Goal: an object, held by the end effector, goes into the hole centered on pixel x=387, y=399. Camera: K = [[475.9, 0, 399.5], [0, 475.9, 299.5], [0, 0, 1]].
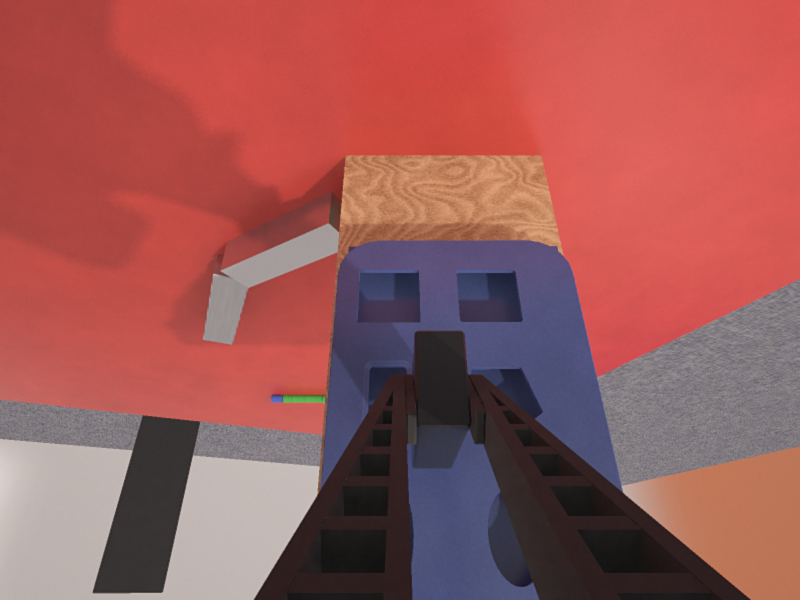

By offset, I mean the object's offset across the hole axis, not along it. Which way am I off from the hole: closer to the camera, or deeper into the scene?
Closer to the camera.

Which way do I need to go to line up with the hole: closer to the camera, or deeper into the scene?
Deeper into the scene.

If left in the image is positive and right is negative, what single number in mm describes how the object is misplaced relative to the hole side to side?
-14.7 mm
